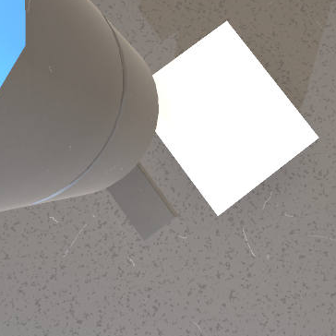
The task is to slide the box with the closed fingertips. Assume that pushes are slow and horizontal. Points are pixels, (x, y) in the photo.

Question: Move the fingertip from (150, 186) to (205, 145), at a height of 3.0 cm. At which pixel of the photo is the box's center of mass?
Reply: (226, 126)

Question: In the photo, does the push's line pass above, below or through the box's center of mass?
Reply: Through it

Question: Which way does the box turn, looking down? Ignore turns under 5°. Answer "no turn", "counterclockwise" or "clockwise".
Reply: no turn
